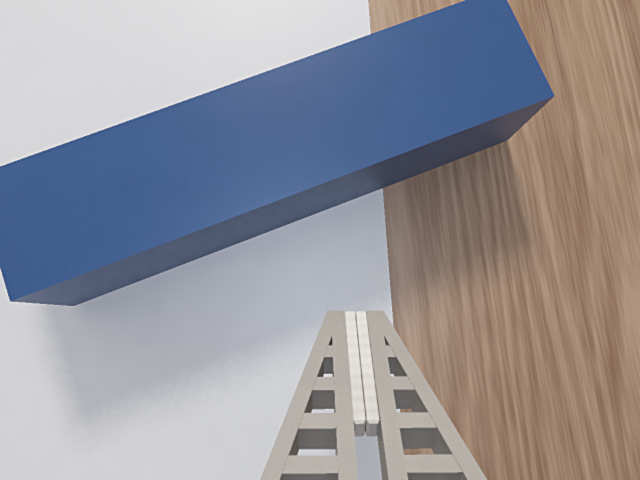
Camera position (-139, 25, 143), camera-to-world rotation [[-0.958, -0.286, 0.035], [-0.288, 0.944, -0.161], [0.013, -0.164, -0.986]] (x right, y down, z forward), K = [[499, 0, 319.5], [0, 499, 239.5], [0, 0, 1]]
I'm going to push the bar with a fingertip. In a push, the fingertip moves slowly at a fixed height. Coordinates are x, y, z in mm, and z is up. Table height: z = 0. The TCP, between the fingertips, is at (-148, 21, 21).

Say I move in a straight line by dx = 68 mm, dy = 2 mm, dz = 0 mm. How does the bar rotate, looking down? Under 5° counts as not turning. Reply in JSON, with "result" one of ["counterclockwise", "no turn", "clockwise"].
{"result": "clockwise"}

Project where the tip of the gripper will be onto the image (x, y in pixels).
(86, 246)

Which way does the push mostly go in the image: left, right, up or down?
left

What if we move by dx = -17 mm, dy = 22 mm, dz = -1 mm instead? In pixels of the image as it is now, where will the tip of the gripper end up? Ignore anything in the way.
(396, 429)

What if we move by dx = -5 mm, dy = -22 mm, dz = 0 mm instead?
(399, 239)

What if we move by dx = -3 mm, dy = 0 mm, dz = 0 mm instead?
(364, 321)

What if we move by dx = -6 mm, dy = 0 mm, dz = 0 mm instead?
(379, 325)

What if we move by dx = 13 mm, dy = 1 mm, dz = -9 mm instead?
(304, 309)
